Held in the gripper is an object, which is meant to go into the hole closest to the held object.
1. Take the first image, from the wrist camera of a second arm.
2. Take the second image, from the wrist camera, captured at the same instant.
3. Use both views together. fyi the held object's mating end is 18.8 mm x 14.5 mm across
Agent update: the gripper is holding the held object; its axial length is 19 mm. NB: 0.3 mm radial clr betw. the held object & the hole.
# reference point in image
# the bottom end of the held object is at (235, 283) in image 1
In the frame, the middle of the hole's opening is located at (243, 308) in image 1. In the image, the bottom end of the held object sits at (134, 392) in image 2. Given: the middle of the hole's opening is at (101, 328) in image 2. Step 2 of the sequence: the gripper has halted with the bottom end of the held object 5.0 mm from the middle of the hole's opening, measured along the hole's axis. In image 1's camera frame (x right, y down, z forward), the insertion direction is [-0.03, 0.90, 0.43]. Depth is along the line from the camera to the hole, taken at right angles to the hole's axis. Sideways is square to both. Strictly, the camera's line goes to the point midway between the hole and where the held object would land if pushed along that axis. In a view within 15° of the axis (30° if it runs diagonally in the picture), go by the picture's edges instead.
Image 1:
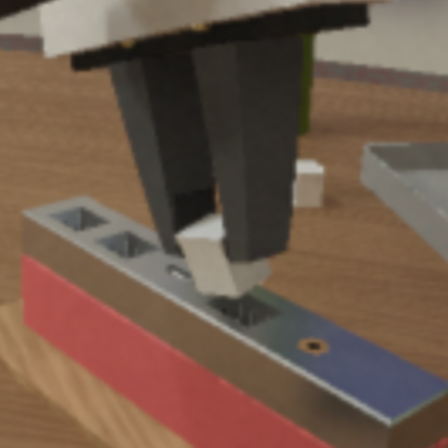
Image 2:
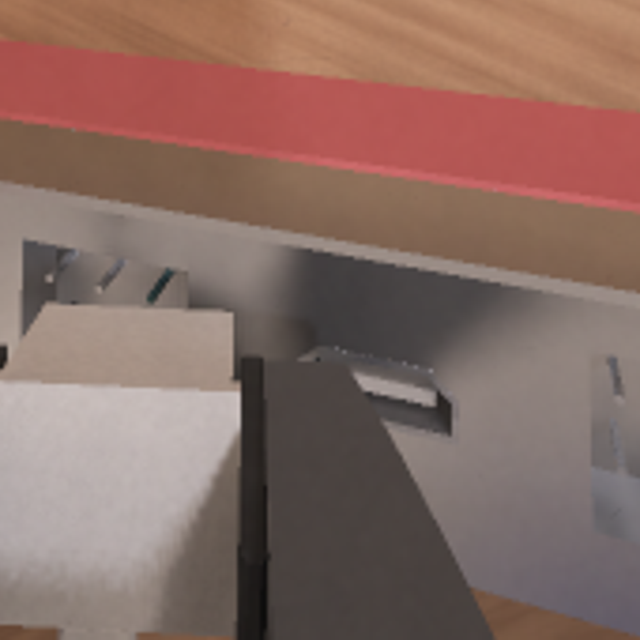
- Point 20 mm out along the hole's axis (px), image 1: (248, 246)
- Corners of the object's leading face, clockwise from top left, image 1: (198, 292), (231, 270), (272, 274), (239, 298)
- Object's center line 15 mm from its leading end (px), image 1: (219, 238)
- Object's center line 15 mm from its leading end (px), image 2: (112, 474)
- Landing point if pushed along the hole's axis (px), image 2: (155, 359)
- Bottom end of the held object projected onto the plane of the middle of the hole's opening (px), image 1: (234, 298)
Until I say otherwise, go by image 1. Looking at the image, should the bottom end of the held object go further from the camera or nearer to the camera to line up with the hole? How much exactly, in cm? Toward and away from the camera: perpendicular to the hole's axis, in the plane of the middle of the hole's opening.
Nearer, 0.57 cm
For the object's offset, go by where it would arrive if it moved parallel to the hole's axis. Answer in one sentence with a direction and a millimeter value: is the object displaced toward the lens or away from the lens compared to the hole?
It is displaced 5.7 mm away from the lens.
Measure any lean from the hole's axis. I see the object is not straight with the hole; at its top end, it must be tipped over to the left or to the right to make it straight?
It must be tipped to the right.
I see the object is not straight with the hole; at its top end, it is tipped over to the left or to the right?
It is tipped to the left.
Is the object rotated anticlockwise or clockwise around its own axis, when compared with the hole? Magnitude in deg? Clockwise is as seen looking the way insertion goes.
Anticlockwise, 1°
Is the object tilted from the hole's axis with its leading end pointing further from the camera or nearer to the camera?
Nearer
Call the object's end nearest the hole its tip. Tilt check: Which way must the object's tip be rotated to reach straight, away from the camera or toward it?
The tip must be rotated 2° away from the camera.
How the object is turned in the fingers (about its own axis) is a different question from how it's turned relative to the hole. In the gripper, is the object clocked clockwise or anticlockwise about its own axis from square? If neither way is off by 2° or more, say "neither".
neither
